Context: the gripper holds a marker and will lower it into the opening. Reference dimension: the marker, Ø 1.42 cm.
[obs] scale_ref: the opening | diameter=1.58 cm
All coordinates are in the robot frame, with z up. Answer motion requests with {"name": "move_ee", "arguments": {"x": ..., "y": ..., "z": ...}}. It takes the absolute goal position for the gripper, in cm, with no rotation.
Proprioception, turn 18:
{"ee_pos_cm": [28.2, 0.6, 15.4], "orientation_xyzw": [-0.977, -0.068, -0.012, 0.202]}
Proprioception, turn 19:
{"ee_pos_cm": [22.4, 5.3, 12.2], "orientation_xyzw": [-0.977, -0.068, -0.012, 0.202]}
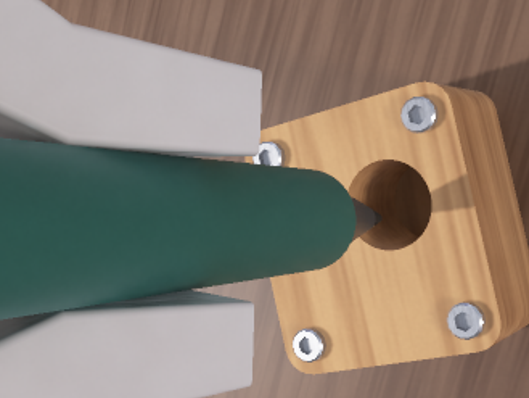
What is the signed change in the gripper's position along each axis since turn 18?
[-5.8, 4.7, -3.2]

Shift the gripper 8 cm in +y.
{"name": "move_ee", "arguments": {"x": 22.4, "y": 13.3, "z": 12.2}}

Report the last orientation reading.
[-0.977, -0.068, -0.012, 0.202]
